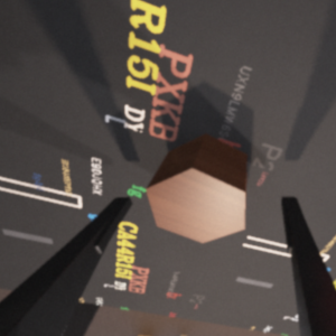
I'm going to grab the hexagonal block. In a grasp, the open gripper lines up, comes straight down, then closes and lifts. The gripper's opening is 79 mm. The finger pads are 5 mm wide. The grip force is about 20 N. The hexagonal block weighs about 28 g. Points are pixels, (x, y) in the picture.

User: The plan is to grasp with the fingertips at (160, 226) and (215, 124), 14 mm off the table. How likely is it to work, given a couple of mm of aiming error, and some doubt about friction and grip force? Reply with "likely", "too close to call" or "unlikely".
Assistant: likely
